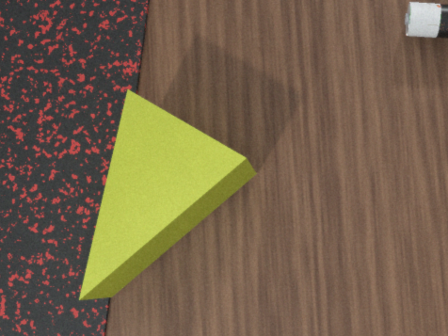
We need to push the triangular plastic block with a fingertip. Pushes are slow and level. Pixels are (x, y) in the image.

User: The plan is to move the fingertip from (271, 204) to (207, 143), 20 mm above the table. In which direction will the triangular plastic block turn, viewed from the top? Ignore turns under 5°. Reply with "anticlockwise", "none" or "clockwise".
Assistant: anticlockwise
